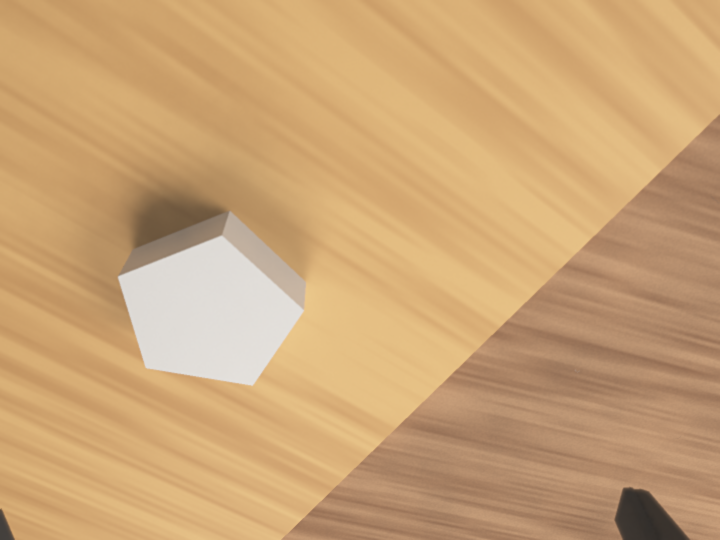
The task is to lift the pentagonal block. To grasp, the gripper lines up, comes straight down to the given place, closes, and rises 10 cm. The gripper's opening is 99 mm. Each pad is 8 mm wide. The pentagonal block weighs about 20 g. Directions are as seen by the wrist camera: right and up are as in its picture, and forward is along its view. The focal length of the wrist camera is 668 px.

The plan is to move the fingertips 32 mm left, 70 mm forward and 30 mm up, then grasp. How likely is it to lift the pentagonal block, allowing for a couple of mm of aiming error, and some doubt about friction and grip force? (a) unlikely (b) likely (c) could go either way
b

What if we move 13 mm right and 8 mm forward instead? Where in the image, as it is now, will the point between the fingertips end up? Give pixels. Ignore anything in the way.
(392, 496)

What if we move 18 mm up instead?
(316, 404)

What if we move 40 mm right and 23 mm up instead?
(563, 369)

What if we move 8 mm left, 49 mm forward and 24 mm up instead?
(296, 335)
